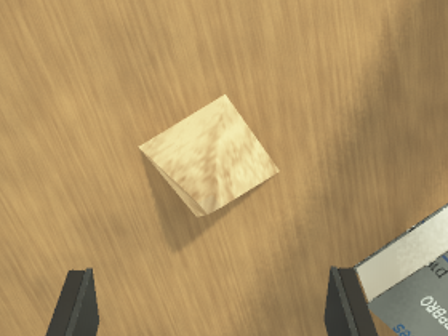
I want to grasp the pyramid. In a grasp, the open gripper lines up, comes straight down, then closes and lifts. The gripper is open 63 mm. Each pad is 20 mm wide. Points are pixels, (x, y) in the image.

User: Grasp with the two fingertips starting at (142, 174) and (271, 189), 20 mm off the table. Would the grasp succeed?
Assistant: No.
